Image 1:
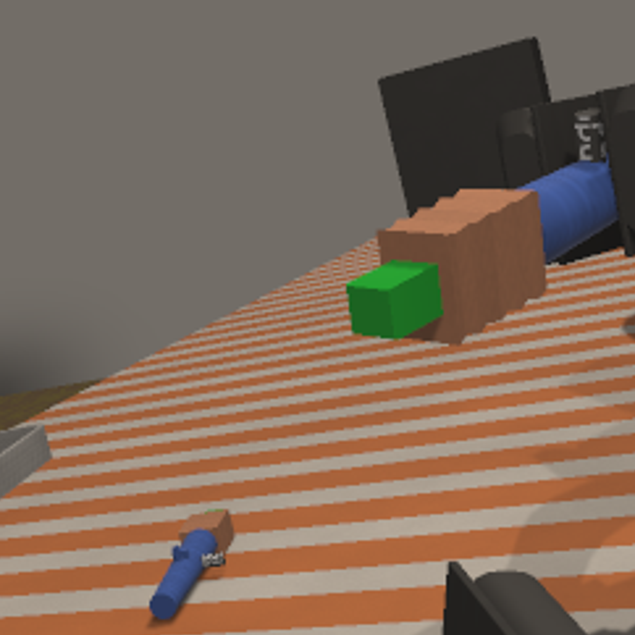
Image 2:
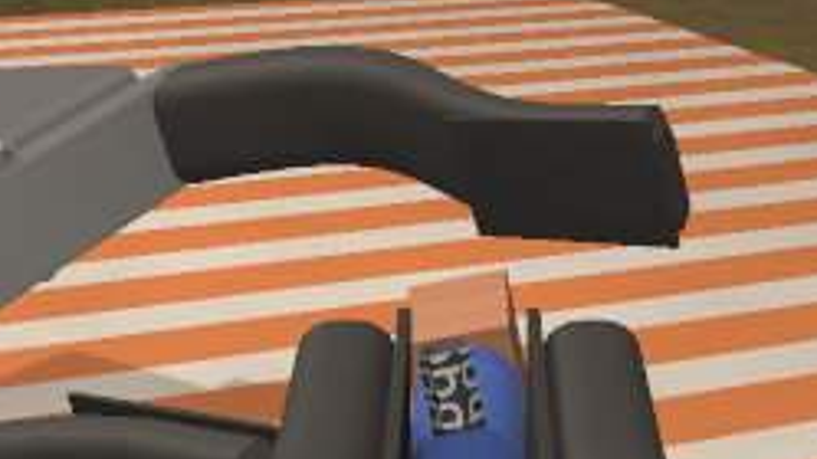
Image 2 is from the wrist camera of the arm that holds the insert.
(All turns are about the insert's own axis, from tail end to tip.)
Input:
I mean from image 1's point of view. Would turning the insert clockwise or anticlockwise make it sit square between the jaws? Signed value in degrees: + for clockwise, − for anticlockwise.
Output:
-10.9
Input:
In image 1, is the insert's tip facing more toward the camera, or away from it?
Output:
toward
